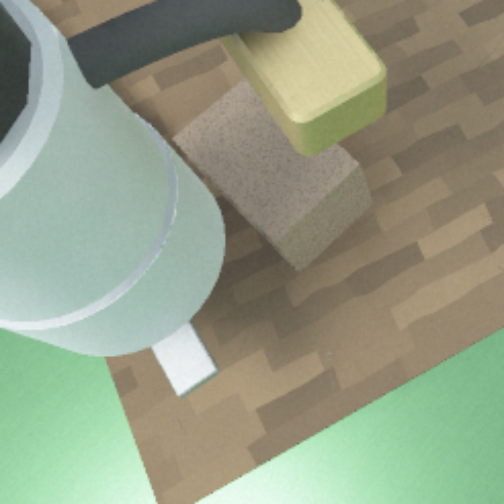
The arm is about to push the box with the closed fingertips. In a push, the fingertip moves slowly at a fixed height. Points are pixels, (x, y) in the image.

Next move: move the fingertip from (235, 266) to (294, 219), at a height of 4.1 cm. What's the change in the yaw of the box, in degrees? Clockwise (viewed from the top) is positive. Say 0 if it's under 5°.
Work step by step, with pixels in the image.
In the image, it goes mostly right.
The center of mass is at (278, 172). Projected to the push's height, it's at (269, 158).
The push's line passes below the center of mass.
Pushing right, below the center of mass, turns it counterclockwise.
Answer: -24
